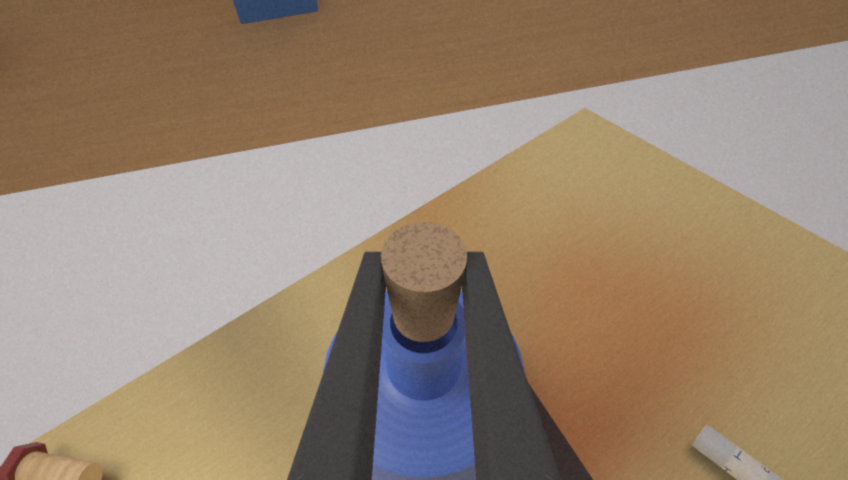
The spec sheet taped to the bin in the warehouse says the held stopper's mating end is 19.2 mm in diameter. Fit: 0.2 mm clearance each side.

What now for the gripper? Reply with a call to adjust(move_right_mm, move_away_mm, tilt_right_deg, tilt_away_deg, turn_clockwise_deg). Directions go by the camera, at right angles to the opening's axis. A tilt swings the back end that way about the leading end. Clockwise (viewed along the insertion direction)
adjust(0.0, 0.1, 0, 0, 0)
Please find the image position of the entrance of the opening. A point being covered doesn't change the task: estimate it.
(423, 322)
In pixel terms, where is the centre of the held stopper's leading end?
(423, 313)
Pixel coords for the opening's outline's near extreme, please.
(423, 353)
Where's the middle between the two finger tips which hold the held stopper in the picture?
(423, 266)
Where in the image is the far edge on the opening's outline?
(423, 292)
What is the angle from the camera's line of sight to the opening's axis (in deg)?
28°
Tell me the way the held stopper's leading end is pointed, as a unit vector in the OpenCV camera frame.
[0.00, 0.60, 0.80]
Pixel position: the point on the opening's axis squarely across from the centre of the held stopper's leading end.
(423, 313)
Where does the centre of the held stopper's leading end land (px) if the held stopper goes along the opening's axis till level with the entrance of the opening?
(423, 322)
